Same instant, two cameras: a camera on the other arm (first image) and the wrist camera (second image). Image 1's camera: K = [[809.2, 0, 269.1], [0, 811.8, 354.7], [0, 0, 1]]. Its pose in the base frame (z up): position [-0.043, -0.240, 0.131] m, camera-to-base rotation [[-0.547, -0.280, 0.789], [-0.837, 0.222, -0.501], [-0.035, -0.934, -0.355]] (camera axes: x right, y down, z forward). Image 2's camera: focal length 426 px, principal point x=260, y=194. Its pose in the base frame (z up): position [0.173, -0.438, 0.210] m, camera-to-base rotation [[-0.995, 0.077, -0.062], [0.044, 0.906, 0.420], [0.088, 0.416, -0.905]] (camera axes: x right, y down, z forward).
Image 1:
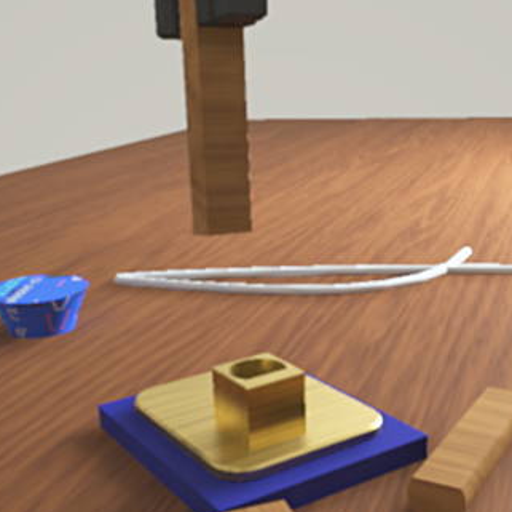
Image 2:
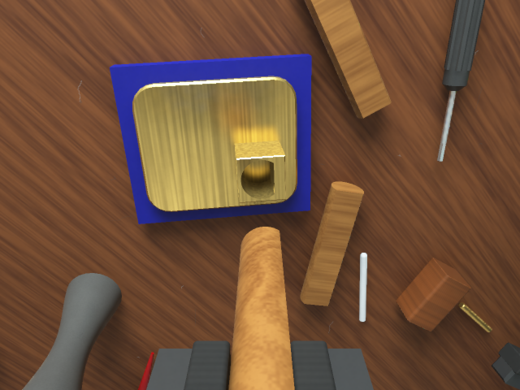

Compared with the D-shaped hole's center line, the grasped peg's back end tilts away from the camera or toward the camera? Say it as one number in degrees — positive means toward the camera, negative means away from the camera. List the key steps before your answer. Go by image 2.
If it were straight, the grasped peg would be seen about 32° from end-on
It's seen about 29° from end-on
Its back end leans 32 - 29 = 3° toward the camera, so its tip points away from the camera
Answer: 3

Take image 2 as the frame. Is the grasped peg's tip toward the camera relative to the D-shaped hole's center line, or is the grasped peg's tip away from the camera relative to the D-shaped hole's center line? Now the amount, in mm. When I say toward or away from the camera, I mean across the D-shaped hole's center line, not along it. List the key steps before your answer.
Image 2: tip at x=265, y=248, D-shaped hole at x=261, y=179
Image 1: tip at x=222, y=232, D-shaped hole at x=257, y=369
Let g be the gap along the axis, d the offset away from image 2's camera, and s the offset to the right in image 2
s ≈ -4.4 mm
In image 2 it looks 24.3 mm out along the axis: 0.39 g + 0.92 d + 0.03 s = 24.3
In image 1 it looks 40.7 mm out along the axis: 0.93 g - 0.24 d - 0.28 s = 40.7
Solving: g = 44.4 mm, d = 7.7 mm
Answer: away, 7.7 mm

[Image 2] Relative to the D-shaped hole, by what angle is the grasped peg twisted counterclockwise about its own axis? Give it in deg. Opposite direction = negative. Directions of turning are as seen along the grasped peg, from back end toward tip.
-3

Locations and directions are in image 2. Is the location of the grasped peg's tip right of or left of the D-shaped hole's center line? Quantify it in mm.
left, 4.4 mm

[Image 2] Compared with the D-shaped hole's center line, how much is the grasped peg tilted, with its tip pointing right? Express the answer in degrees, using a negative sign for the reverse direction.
4

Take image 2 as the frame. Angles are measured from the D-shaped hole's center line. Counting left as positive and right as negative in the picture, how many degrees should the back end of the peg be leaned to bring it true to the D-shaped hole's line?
-4°
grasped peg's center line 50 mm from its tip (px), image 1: x=213, y=52
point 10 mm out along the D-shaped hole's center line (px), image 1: x=256, y=339
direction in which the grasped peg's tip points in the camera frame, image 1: [0.04, 0.97, 0.26]
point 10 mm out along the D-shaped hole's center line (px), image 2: x=264, y=188
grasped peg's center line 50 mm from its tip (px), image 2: x=267, y=346
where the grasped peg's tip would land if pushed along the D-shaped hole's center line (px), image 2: x=255, y=196
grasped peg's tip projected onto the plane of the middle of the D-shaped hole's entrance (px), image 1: x=230, y=372

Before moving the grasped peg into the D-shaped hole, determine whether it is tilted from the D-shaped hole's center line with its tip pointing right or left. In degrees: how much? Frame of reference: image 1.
0°
